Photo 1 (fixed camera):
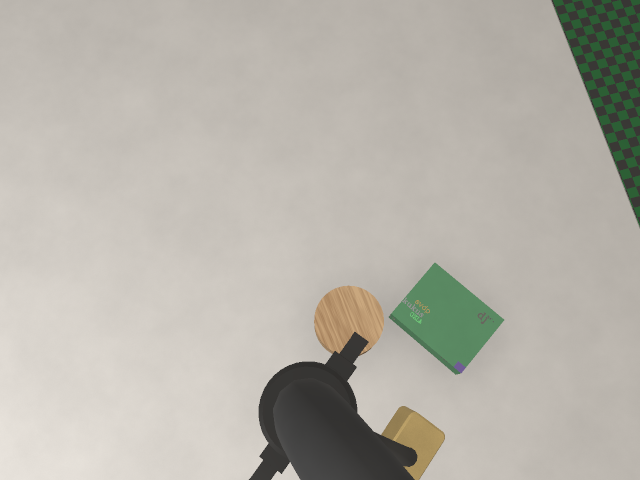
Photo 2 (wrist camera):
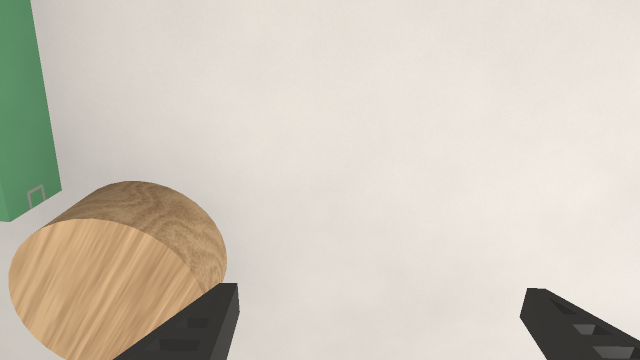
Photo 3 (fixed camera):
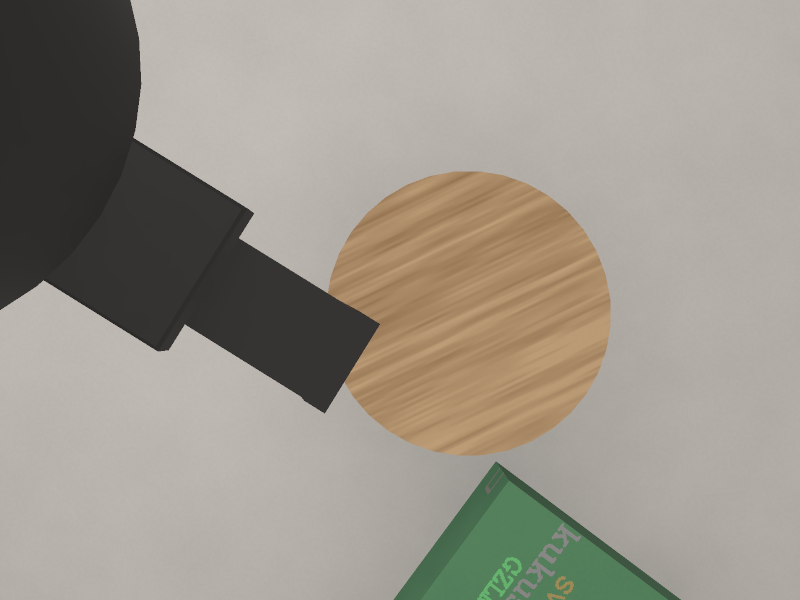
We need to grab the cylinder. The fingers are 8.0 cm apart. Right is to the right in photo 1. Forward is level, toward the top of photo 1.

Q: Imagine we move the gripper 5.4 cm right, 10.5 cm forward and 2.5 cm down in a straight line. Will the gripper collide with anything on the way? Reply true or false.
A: true
